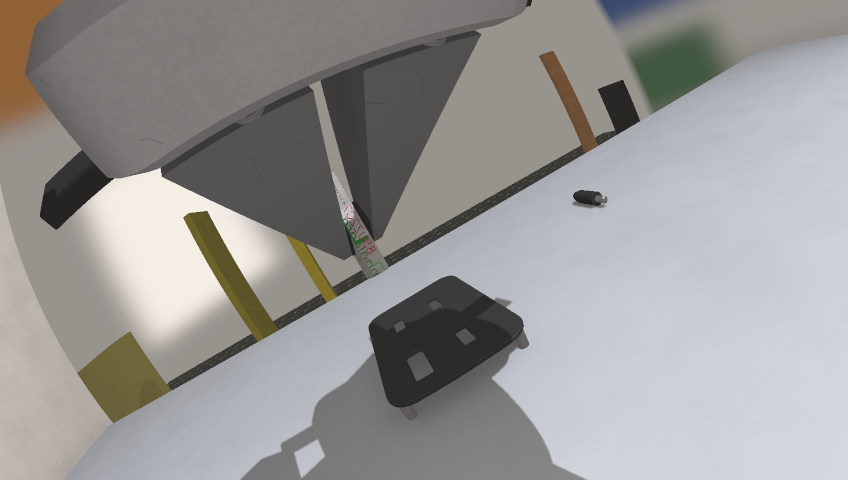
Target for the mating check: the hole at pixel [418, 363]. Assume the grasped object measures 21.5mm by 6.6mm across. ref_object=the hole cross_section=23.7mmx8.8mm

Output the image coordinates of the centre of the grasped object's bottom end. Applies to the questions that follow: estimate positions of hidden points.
(377, 274)
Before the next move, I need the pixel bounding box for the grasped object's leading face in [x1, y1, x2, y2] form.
[367, 267, 389, 279]
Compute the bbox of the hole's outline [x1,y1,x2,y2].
[404, 347, 433, 380]
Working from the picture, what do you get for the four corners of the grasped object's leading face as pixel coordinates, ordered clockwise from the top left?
(367, 279), (381, 271), (389, 267), (374, 277)
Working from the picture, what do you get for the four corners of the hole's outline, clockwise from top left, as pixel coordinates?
(404, 356), (420, 347), (433, 370), (415, 380)
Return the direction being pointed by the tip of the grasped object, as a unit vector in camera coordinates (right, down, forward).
[0.51, 0.86, 0.00]
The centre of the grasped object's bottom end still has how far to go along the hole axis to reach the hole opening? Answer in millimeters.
47.3 mm
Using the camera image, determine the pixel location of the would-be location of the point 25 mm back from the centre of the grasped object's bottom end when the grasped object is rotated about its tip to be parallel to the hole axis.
(345, 218)
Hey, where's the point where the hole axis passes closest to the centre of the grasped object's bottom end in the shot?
(364, 277)
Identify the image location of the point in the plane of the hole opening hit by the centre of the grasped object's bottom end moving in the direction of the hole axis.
(432, 364)
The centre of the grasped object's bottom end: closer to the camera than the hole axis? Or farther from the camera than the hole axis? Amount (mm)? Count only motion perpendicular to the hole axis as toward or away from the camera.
closer, 7.4 mm
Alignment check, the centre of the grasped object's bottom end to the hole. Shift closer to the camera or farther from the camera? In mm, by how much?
farther, 7.4 mm
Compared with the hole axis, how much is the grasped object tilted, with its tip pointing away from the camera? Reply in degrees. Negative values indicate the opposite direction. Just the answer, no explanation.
-12
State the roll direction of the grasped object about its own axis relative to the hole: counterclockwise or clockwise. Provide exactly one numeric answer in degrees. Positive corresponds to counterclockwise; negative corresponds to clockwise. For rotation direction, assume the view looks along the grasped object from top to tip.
+9
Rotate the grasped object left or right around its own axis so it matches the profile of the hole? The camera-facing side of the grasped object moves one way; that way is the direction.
left
